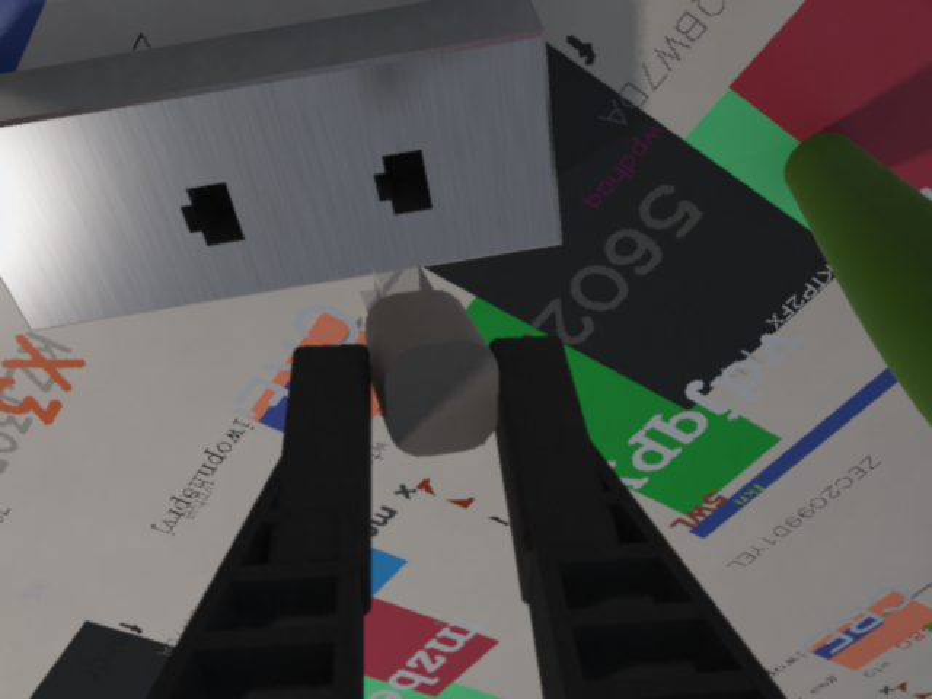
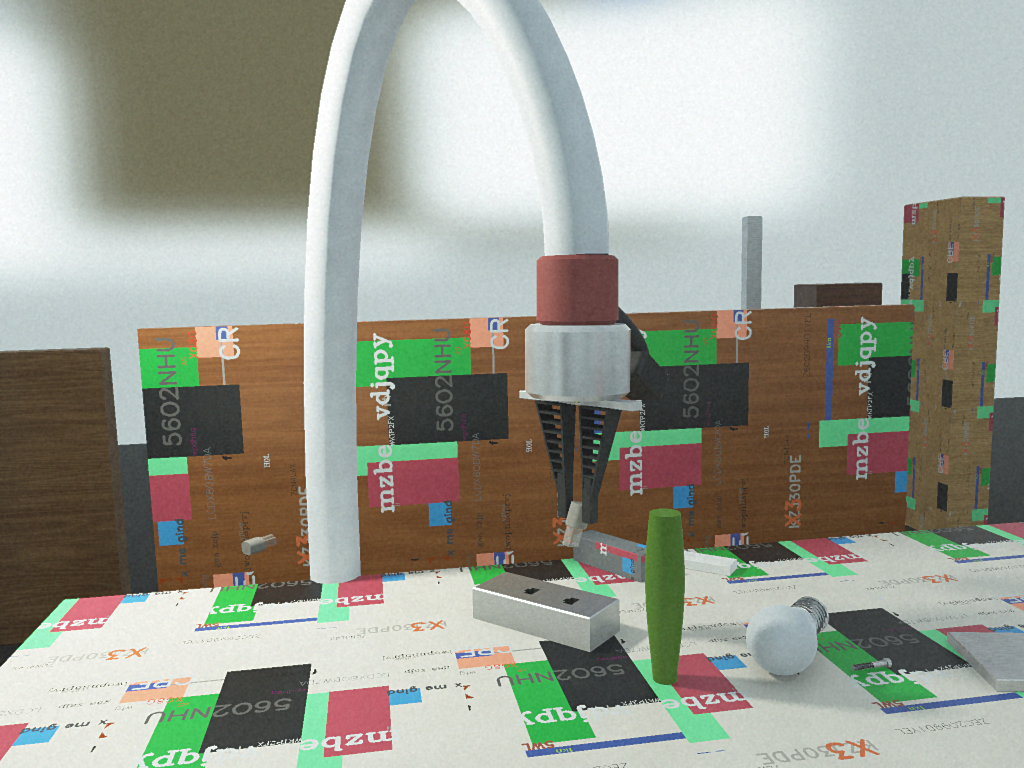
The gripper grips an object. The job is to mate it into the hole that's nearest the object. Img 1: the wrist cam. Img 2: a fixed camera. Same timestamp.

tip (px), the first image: (397, 302)
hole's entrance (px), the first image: (407, 183)
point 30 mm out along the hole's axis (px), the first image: (414, 273)
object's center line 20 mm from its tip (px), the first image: (423, 356)
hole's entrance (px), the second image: (571, 601)
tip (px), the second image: (570, 545)
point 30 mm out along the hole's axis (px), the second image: (570, 562)
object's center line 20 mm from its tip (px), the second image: (577, 520)
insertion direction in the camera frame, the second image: [0.02, 0.99, 0.13]
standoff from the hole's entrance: 42 mm
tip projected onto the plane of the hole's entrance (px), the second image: (570, 599)
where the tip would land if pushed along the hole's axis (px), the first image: (391, 170)
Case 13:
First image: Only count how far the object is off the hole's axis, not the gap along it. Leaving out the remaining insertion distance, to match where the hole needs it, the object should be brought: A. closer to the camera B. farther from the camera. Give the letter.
B
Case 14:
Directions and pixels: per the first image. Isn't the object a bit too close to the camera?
Yes
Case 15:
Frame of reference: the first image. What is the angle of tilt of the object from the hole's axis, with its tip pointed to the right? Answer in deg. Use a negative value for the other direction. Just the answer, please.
-8
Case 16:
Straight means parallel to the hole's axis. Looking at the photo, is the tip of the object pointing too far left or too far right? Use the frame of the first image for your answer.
It's pointing too far left.
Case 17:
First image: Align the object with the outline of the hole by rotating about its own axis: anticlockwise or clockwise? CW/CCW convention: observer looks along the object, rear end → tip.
anticlockwise
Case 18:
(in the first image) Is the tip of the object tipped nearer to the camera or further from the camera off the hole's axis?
further
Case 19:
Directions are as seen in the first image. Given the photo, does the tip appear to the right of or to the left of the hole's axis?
left
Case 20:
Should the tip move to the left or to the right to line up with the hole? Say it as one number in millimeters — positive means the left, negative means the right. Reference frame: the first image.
-3
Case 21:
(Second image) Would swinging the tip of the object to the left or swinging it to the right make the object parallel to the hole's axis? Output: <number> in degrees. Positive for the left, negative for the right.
-16
